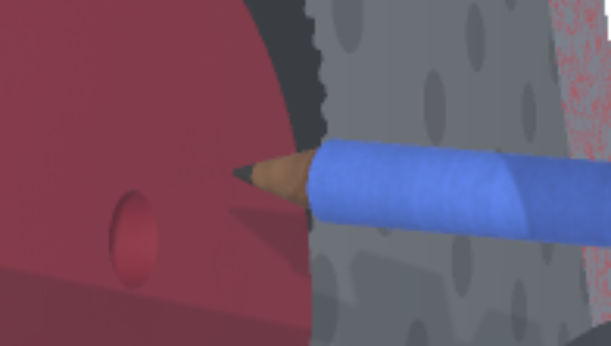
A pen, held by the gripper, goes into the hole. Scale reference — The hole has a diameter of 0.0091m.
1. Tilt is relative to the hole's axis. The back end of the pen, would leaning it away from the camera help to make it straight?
Yes

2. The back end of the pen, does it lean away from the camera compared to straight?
No

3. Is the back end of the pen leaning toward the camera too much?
Yes

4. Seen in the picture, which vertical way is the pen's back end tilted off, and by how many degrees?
Down, 6°

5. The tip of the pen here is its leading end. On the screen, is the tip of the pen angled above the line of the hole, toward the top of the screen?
Yes

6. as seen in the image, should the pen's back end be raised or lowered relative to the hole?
it should be raised.

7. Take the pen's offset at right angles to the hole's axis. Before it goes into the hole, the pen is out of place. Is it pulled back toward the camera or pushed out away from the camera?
Pulled back

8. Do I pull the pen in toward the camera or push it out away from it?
Push it out away from the camera, 3.4 mm.

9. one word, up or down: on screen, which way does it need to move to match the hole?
down
